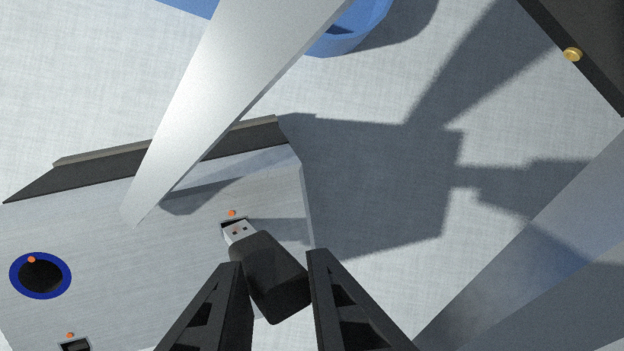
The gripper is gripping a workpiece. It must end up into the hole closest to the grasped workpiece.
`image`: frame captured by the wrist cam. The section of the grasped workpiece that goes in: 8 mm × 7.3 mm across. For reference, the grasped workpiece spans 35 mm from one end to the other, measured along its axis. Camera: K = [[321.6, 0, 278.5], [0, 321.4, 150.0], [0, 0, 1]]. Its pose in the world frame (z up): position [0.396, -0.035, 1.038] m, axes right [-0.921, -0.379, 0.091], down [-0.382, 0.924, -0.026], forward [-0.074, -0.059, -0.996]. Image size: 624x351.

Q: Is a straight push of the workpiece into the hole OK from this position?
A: Not yet. Swing the workpiece's rear end 19° to the left and 3° away from the viewer, pivoting on its tip. Then push it straight in.
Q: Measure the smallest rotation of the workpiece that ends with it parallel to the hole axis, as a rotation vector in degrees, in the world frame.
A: [-10, 16, -6]
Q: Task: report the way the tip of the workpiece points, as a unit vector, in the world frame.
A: [0.45, -0.07, -0.89]
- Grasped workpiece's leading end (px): (235, 232)
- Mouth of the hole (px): (235, 230)
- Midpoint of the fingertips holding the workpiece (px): (278, 284)
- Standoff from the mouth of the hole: 1.4 mm
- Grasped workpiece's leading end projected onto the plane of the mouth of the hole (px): (235, 230)
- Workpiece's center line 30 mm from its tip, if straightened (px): (239, 299)
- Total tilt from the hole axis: 20°
